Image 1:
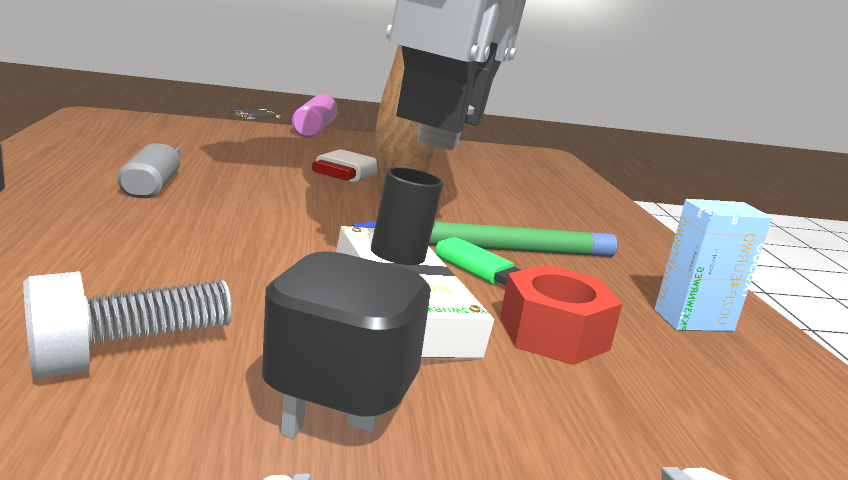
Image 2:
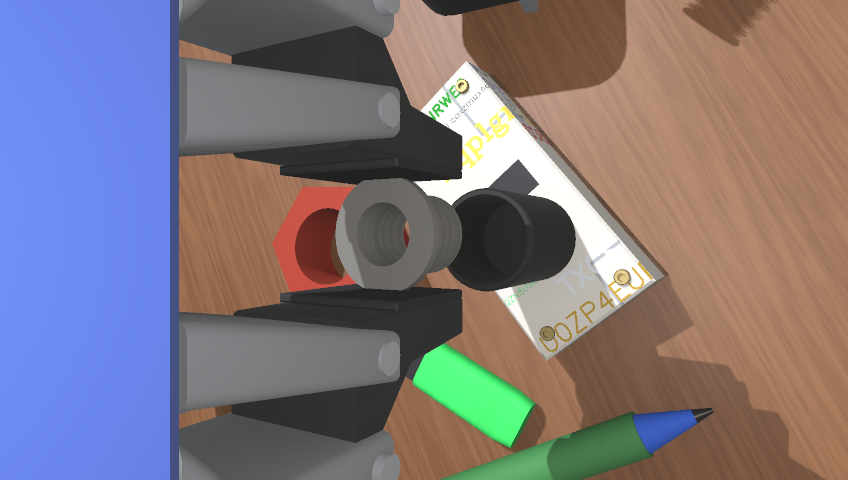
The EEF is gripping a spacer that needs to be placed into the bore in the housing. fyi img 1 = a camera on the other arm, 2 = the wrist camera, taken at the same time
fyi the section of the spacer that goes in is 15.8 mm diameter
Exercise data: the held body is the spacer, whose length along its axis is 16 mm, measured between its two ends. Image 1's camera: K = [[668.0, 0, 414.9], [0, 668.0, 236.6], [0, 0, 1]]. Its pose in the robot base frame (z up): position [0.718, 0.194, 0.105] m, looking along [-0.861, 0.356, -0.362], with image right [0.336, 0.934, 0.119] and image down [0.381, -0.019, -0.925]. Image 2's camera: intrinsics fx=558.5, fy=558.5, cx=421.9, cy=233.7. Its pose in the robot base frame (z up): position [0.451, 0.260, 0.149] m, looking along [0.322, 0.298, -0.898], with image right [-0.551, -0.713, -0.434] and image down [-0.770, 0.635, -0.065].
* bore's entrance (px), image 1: [415, 176]
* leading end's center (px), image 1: [436, 143]
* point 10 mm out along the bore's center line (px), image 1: [420, 151]
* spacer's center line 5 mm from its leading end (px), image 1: [439, 131]
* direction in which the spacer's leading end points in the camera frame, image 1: [-0.21, 0.92, 0.32]
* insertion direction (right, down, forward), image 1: [-0.21, 0.92, 0.32]
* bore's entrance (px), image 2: [483, 239]
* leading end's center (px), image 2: [427, 234]
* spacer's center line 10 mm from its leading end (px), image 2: [401, 234]
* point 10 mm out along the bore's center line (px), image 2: [464, 240]
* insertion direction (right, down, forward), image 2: [0.50, 0.00, 0.86]
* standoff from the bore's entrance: 14.9 mm
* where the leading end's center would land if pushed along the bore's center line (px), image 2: [460, 234]
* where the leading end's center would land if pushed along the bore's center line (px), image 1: [428, 180]
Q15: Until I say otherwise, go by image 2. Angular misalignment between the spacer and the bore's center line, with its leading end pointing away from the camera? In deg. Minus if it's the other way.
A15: 0.0
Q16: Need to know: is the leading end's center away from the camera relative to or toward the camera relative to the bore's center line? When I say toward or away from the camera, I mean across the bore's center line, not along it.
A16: away
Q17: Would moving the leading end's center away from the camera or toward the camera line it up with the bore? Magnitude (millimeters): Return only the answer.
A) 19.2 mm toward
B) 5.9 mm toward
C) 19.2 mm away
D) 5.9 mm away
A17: B
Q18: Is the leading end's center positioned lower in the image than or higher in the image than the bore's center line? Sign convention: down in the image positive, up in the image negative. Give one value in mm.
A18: -1.3
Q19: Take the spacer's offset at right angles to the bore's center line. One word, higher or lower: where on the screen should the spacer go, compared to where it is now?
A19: lower
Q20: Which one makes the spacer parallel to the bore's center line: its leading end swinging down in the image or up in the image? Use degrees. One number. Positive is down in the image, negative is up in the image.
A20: 0.0
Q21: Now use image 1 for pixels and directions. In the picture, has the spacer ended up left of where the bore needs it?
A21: No
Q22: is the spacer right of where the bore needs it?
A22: yes
